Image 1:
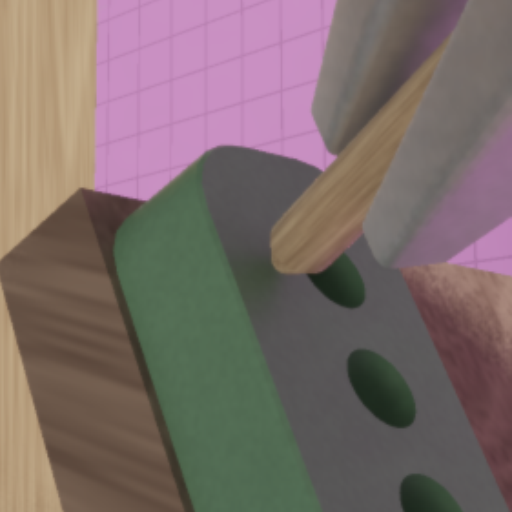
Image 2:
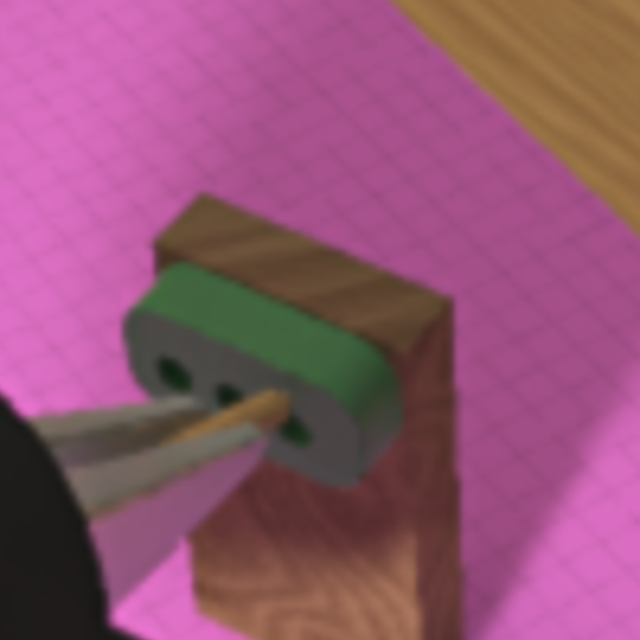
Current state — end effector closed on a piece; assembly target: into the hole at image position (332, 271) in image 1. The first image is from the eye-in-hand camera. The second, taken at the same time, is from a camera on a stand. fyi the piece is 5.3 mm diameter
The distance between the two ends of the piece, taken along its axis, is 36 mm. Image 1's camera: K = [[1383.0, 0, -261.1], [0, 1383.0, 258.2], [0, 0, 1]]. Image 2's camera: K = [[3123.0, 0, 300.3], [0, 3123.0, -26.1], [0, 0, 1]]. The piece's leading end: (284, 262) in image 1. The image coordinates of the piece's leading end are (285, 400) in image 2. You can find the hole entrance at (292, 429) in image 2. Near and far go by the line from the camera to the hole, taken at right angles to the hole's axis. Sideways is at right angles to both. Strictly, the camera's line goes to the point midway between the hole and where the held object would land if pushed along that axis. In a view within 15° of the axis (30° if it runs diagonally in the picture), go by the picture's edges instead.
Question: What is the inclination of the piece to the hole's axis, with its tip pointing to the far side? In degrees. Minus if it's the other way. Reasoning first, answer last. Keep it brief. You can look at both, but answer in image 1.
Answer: If it were straight, the piece would be seen about 59° from end-on
It's seen about 39° from end-on
Its back end leans 59 - 39 = 20° to the near side, so its tip points to the far side
Final answer: +20
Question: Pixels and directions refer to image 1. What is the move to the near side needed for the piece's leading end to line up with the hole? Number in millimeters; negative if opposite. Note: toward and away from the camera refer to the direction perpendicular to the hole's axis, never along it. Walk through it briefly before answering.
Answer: Image 1: tip at (284, 262), hole at (332, 271)
Image 2: tip at (285, 400), hole at (292, 429)
Let g be the gap along the axis, d the offset away from image 1's camera, and s the offset downward in image 1
s ≈ -2.9 mm
In image 1 it looks -2.5 mm out along the axis: 0.87 g + 0.5 d + 0.01 s = -2.5
In image 2 it looks -3.6 mm across the axis (right is positive): 0.86 d - 0.51 s = -3.6
Solving: g = 0.6 mm, d = -5.9 mm
Final answer: -5.9
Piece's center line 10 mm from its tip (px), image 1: (343, 202)
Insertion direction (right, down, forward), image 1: [-0.44, 0.52, 0.73]
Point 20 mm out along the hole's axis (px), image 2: (217, 515)
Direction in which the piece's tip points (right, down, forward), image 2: [0.61, -0.20, 0.77]
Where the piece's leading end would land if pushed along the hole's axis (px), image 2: (287, 398)
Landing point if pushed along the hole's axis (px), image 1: (279, 265)
